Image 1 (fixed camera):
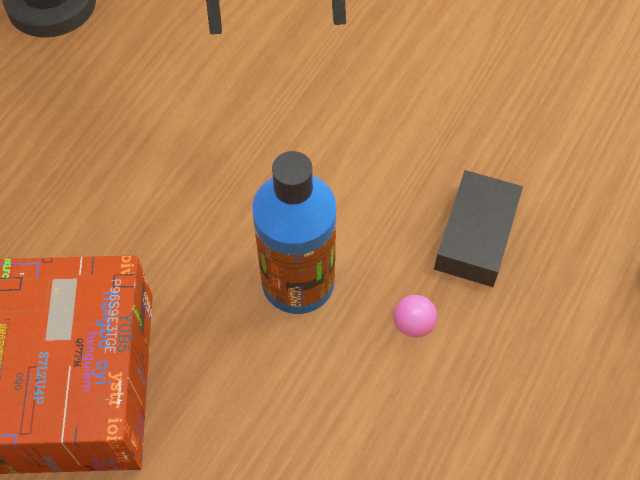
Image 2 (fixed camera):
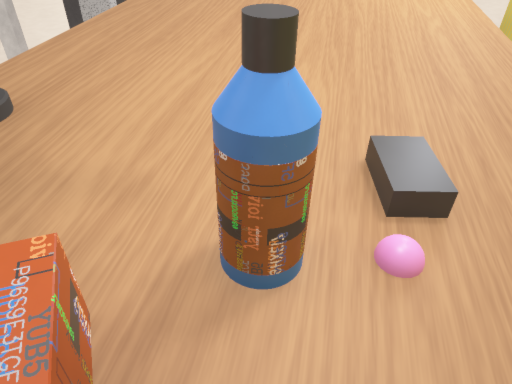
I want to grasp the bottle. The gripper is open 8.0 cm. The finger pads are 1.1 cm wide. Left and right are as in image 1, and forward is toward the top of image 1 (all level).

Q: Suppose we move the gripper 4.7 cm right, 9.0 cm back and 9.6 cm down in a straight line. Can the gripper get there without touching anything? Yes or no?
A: No
